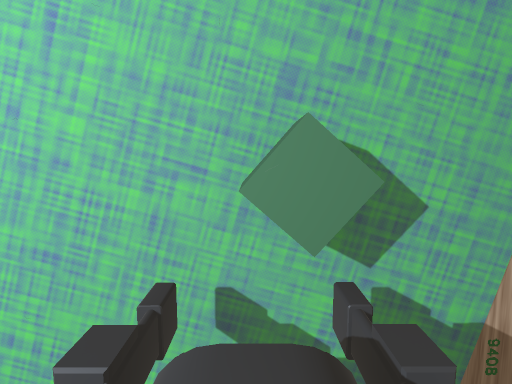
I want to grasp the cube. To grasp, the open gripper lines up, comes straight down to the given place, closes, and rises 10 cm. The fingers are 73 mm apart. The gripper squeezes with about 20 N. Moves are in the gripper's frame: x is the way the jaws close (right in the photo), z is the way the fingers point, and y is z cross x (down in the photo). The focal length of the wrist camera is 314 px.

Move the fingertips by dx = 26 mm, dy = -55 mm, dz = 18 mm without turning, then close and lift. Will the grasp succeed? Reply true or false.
true
